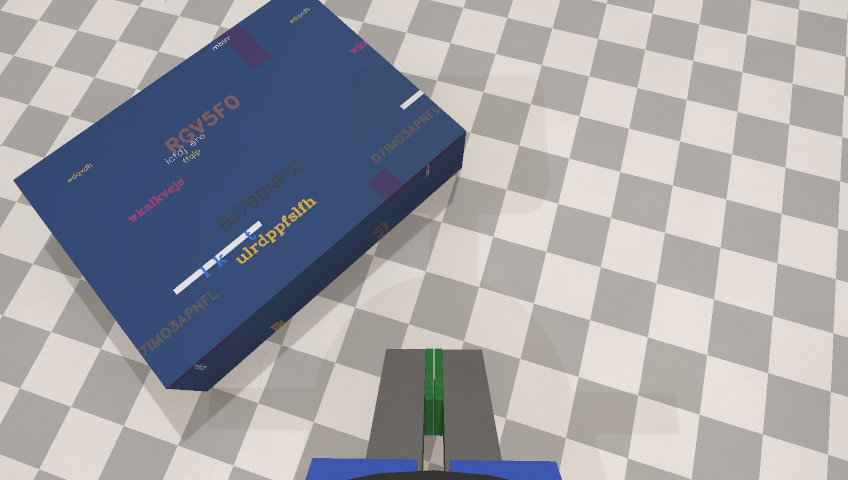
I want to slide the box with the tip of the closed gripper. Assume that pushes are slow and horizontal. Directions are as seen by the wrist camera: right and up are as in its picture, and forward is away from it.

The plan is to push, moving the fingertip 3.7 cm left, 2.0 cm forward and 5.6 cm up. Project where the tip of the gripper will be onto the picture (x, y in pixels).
(325, 185)

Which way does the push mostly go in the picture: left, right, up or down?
up

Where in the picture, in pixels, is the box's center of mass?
(255, 173)

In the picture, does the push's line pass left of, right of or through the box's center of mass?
Right of it

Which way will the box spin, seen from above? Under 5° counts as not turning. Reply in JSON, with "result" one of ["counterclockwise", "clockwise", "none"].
{"result": "counterclockwise"}
